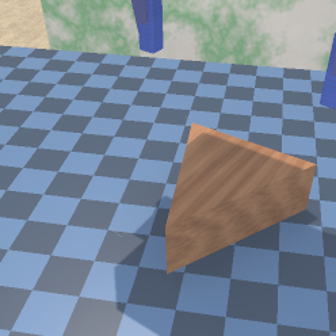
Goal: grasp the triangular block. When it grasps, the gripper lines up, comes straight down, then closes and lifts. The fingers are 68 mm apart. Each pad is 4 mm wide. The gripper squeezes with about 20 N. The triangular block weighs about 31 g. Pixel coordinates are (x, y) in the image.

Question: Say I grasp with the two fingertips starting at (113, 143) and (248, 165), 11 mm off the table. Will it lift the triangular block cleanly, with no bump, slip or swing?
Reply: No
